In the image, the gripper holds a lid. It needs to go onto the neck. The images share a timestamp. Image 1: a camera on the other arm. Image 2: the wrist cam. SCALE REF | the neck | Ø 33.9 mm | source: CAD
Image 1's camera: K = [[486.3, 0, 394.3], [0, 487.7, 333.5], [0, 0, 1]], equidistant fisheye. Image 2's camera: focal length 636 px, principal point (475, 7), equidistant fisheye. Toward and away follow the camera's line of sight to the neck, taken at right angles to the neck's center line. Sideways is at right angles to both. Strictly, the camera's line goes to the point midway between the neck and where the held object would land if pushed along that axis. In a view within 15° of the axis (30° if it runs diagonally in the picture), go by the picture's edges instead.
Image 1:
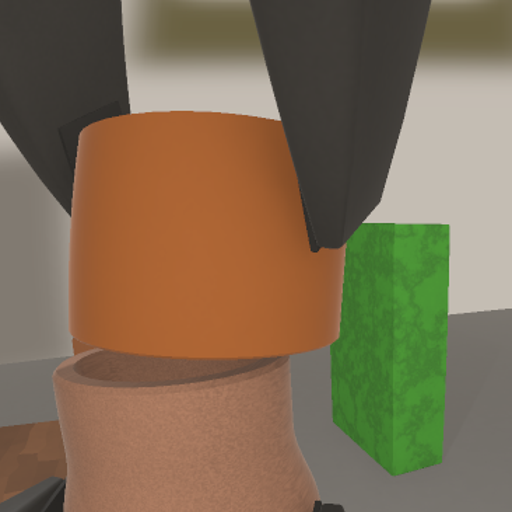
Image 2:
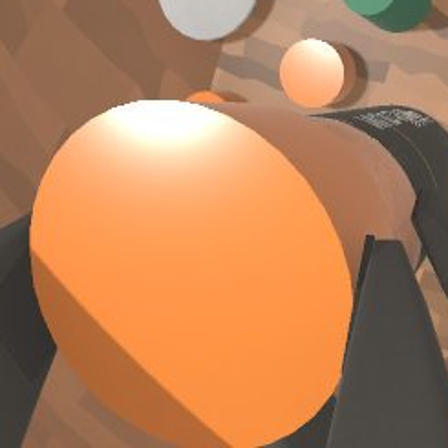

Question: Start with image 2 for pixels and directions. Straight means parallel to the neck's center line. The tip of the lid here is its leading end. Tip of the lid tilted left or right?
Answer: Left

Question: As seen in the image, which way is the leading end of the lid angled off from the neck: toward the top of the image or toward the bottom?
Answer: bottom

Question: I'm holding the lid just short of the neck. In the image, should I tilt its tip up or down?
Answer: Up

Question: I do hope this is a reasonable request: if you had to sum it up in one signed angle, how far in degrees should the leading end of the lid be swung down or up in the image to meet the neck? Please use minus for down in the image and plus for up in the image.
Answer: +2°

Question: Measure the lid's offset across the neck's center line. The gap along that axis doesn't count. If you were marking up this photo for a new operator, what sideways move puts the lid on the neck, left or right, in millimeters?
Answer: Left, 2.9 mm

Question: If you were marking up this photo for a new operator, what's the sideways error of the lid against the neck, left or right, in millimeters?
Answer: Right, 2.9 mm

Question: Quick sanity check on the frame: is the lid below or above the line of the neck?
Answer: Above

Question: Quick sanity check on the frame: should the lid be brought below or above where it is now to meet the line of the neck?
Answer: Below
